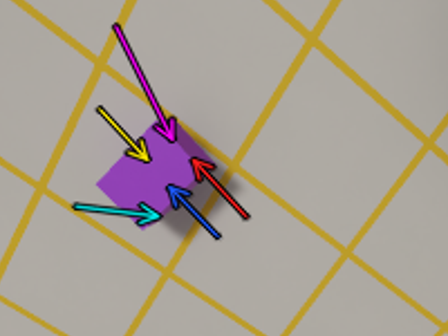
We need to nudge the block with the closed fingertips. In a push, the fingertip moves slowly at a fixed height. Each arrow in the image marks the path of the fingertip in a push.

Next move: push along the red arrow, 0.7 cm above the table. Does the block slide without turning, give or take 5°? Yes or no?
No
